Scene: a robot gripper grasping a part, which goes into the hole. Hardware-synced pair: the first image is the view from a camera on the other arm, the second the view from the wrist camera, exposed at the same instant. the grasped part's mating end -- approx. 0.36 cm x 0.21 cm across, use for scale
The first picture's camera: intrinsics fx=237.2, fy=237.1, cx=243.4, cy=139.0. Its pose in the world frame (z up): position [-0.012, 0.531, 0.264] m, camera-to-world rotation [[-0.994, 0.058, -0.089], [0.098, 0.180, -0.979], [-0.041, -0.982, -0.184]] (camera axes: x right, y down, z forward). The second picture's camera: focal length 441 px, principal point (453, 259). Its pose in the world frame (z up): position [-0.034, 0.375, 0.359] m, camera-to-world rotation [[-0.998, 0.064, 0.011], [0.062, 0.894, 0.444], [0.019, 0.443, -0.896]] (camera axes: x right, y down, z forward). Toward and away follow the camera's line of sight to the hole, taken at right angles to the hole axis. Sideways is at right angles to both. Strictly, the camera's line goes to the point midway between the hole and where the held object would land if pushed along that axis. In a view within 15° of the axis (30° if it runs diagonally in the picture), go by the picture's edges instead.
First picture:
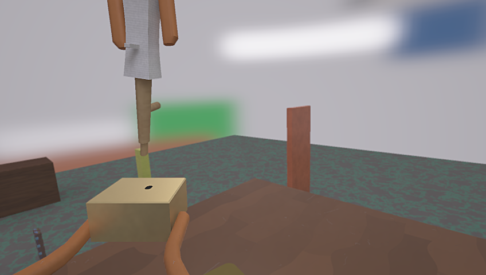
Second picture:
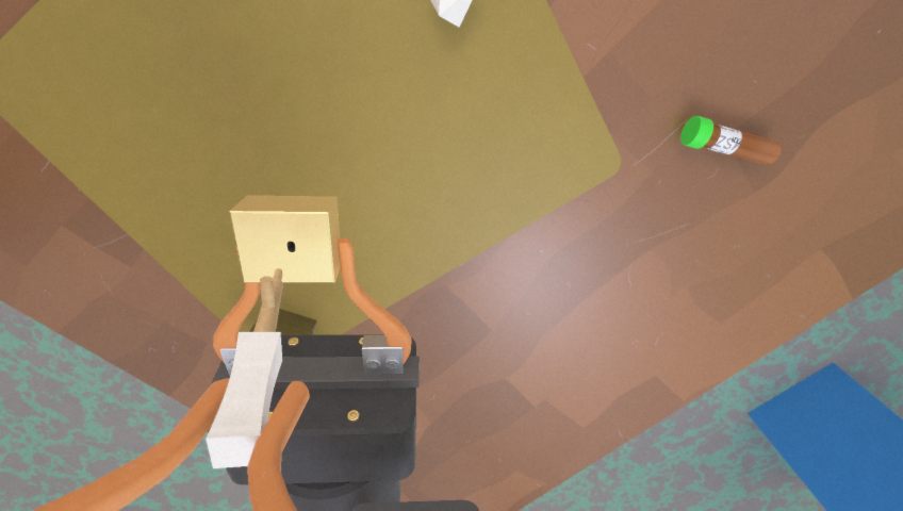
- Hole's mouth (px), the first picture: (148, 187)
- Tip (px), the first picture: (144, 154)
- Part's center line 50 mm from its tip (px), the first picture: (142, 17)
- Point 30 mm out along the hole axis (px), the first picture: (143, 116)
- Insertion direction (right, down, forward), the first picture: [0.00, 0.98, 0.19]
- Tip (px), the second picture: (278, 273)
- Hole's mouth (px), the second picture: (291, 246)
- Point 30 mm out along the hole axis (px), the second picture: (261, 294)
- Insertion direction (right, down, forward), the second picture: [-0.06, -0.45, 0.89]
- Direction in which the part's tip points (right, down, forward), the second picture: [-0.18, -0.56, 0.81]
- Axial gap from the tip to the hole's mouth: 14.8 mm
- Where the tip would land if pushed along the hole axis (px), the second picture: (292, 251)
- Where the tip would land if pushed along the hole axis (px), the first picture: (147, 189)
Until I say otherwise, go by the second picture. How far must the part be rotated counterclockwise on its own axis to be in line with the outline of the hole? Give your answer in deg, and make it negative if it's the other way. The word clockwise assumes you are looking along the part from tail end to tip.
6
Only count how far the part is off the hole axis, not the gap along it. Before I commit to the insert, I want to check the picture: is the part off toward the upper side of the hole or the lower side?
It's off toward the lower side in the picture.
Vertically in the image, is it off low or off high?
Low
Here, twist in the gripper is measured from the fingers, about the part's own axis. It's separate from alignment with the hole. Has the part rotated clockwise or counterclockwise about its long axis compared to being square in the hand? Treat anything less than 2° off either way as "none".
Clockwise
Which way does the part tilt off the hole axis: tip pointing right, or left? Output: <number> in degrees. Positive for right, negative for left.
-7
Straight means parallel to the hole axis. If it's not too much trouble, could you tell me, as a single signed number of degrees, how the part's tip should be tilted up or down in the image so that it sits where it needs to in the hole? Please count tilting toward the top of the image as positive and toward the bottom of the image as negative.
-8°
